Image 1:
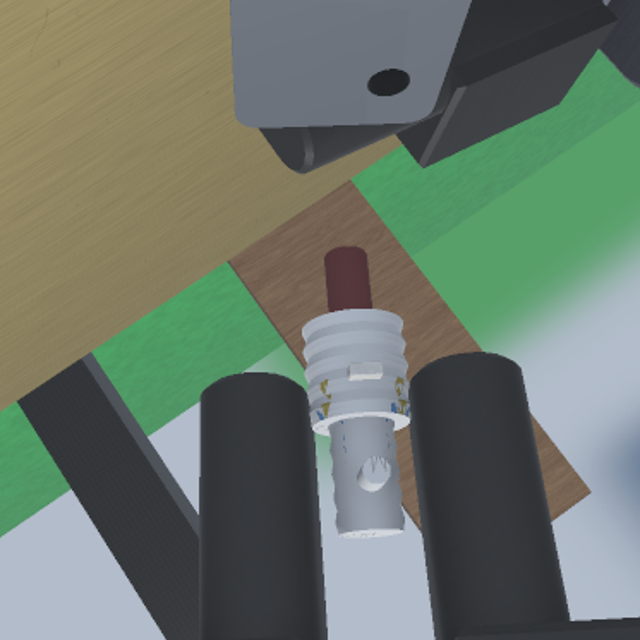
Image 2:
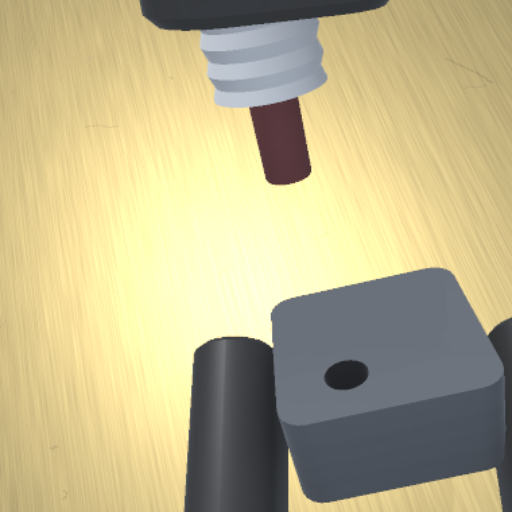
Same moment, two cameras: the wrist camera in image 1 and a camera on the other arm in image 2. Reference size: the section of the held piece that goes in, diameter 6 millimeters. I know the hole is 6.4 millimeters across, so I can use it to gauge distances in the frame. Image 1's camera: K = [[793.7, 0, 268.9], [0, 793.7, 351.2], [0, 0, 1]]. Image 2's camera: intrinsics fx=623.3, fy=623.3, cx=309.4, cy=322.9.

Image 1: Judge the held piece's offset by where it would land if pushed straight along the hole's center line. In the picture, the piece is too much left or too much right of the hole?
Too much left
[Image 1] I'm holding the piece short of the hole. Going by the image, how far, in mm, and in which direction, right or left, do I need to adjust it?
8.7 mm, right
